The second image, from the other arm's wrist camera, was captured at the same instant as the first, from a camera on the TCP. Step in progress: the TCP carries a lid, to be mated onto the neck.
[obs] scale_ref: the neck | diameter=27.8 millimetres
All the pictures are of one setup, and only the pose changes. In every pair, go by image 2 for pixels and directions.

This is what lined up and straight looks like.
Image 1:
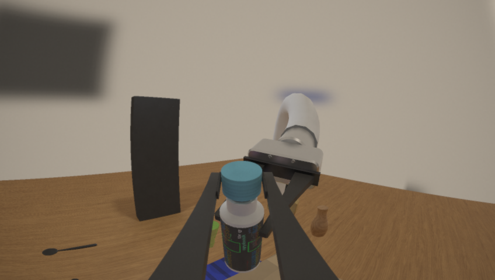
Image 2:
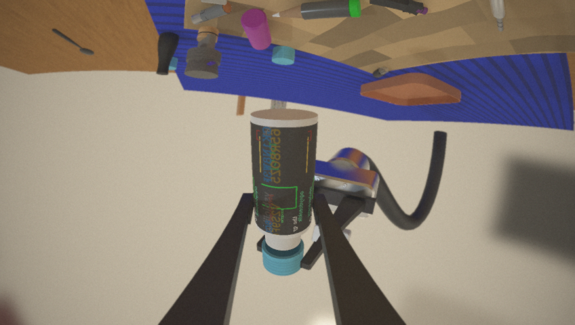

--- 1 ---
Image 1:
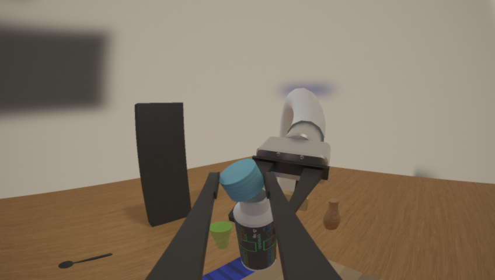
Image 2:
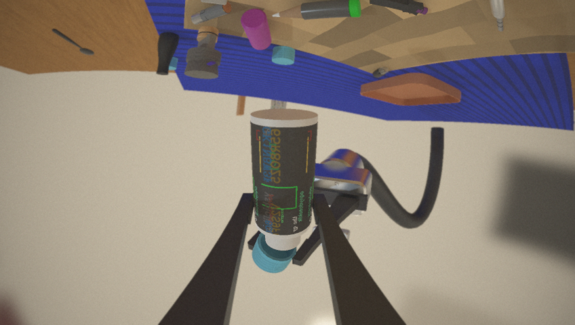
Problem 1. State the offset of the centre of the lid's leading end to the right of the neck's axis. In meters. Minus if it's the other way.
-0.004
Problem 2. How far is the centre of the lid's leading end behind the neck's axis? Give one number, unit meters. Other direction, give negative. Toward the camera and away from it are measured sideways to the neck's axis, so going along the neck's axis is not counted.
0.004
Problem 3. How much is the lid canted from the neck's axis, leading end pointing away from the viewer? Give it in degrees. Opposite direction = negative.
-11
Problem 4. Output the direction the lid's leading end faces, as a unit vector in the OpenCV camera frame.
[0.34, -0.80, -0.50]
